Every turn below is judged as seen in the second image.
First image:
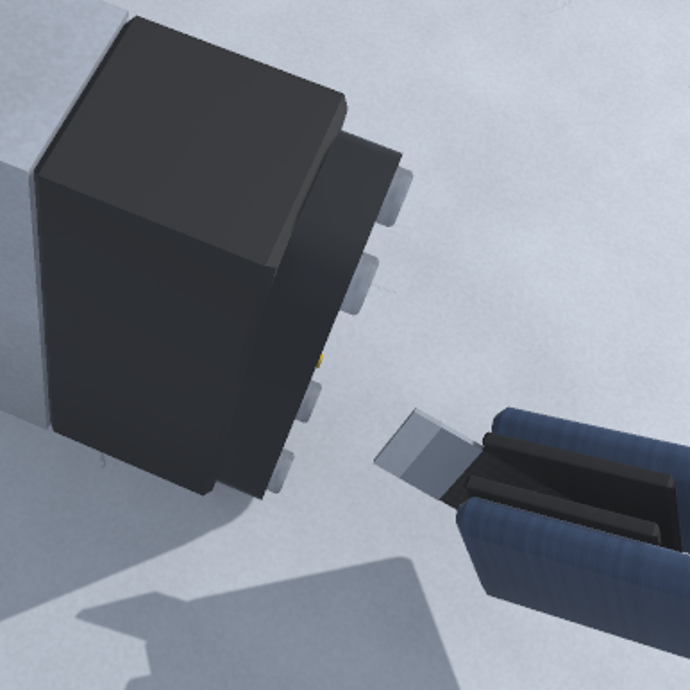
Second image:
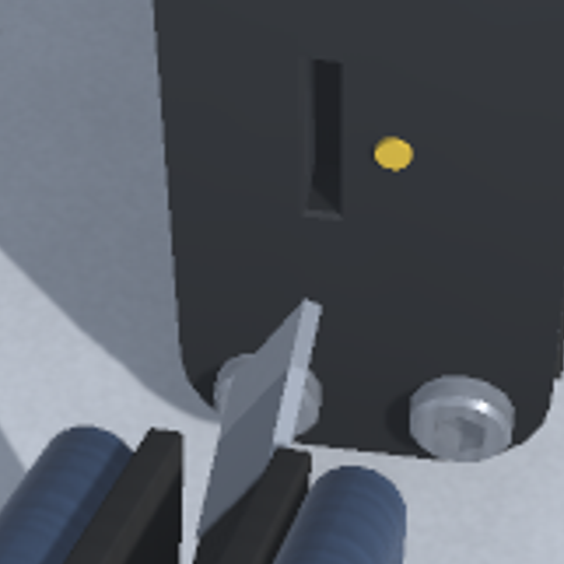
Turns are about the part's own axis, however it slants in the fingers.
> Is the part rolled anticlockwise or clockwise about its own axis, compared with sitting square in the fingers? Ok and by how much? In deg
27° clockwise
